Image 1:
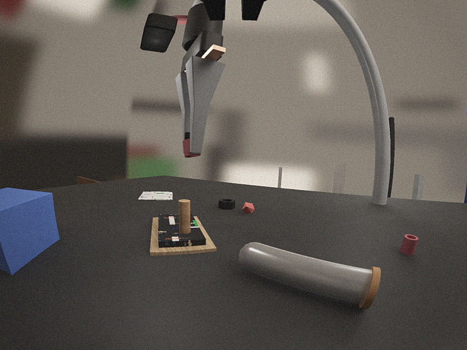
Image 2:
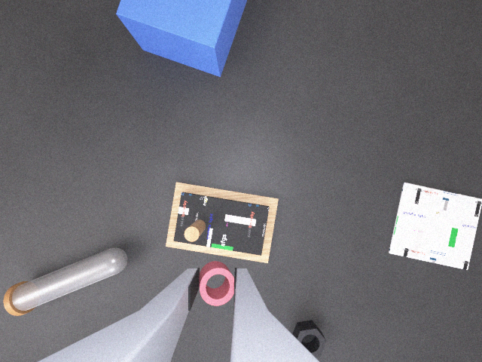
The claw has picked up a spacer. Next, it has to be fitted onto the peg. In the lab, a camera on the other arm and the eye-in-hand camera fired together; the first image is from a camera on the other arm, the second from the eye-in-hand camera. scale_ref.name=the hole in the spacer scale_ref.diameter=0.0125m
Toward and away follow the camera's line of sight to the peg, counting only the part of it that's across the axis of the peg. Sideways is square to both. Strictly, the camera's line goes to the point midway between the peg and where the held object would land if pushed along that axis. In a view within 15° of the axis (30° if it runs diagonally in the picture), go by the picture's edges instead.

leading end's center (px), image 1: [192, 156]
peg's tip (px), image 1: [184, 200]
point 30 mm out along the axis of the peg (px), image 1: [184, 170]
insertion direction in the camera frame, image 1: [-0.05, 0.99, 0.09]
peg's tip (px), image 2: [191, 234]
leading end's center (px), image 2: [214, 277]
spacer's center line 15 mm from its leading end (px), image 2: [217, 284]
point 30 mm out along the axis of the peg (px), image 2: [182, 244]
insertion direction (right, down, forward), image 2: [0.00, 0.00, 1.00]
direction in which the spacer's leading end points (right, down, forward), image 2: [-0.20, 0.13, 0.97]
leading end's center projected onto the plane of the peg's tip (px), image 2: [221, 254]
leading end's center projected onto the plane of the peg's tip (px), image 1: [191, 195]
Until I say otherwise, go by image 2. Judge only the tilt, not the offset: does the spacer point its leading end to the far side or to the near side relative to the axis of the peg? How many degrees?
far side, 12°
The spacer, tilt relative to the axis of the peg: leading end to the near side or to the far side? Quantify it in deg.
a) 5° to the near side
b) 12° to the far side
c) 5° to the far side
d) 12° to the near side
b
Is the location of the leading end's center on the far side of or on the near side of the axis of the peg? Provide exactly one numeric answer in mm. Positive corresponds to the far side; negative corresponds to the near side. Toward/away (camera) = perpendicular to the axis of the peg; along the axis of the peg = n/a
+2.6
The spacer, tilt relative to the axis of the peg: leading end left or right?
left
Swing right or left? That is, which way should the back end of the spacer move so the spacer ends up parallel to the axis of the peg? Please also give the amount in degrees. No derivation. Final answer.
left, 6°
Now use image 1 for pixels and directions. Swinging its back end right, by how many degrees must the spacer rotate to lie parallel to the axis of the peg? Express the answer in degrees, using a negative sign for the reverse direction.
+10
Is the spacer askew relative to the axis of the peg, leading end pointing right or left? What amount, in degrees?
right, 10°
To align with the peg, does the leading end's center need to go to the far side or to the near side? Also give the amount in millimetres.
near side, 26.6 mm
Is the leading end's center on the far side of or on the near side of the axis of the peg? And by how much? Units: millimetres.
far side, 26.6 mm
